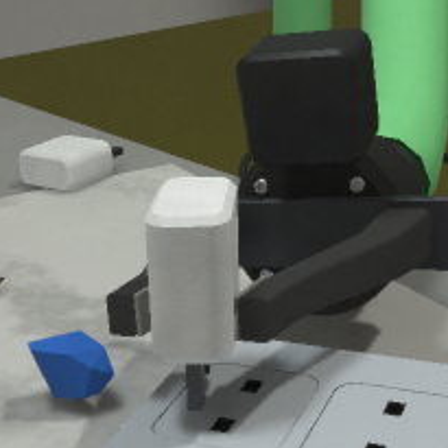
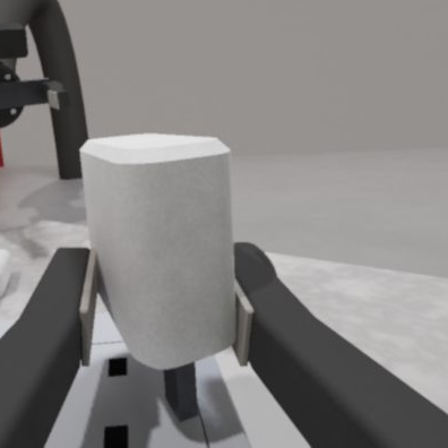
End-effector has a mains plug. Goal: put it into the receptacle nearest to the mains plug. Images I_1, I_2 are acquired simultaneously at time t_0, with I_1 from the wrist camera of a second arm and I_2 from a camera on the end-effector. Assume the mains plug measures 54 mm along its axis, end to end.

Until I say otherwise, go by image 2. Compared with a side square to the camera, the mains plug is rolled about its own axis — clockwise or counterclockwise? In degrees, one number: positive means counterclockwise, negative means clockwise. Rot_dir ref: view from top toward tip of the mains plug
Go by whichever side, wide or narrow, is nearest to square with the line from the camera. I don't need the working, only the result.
21

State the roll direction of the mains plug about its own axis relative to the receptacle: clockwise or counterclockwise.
Counterclockwise

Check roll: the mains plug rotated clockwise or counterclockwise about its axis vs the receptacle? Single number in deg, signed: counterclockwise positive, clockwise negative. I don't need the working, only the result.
18

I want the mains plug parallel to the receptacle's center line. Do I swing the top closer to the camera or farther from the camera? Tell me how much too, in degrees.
3 degrees farther

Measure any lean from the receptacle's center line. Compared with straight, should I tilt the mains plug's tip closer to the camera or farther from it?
Closer to the camera.

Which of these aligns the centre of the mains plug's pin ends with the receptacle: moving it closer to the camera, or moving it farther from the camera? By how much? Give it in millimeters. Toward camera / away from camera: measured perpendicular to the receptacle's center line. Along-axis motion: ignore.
1.4 mm closer

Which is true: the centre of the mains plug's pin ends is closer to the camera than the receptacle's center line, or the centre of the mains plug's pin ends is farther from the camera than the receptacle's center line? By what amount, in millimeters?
1.4 mm farther

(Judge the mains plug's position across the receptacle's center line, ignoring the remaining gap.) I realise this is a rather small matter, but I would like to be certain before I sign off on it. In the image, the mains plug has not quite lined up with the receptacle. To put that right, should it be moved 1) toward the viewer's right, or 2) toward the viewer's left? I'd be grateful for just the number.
2

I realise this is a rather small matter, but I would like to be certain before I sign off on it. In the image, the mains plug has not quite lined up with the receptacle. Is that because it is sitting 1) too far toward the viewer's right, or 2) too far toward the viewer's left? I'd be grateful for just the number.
1

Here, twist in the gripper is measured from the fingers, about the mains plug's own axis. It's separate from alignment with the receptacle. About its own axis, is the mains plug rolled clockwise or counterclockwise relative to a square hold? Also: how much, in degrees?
18 degrees counterclockwise

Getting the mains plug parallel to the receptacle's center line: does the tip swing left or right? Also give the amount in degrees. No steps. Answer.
0 degrees
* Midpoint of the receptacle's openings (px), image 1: (237, 404)
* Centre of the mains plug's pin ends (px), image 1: (200, 387)
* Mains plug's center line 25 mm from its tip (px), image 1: (196, 301)
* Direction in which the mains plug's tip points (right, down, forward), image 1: [0.05, 0.92, 0.39]
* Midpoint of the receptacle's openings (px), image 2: (116, 398)
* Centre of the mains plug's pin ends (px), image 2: (159, 372)
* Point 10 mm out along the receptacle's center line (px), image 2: (112, 358)
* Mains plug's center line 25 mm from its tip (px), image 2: (151, 270)
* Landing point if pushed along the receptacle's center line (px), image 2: (160, 389)
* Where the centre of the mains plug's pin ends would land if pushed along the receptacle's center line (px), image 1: (200, 401)

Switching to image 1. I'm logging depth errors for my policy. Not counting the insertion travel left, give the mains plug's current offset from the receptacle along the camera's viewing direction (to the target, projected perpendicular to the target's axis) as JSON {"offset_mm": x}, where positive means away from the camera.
{"offset_mm": 2.4}

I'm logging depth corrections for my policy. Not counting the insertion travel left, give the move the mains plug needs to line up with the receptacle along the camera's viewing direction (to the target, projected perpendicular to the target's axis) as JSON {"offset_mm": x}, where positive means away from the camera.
{"offset_mm": -2.4}
